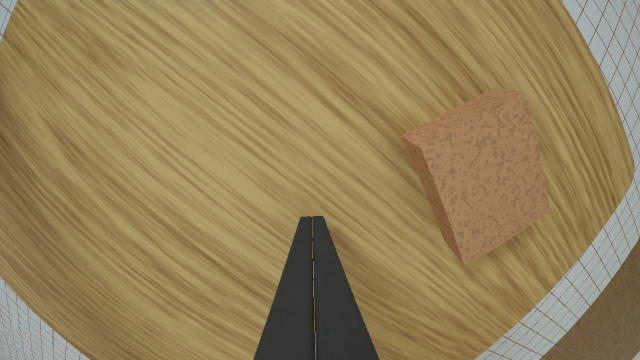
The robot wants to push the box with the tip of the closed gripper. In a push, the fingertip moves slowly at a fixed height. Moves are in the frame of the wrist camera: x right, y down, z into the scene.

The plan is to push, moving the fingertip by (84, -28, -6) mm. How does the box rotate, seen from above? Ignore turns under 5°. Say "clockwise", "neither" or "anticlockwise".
neither

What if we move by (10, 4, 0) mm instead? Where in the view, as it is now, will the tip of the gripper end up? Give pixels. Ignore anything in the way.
(332, 236)

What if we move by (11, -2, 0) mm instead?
(334, 224)

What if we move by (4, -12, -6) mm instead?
(321, 203)
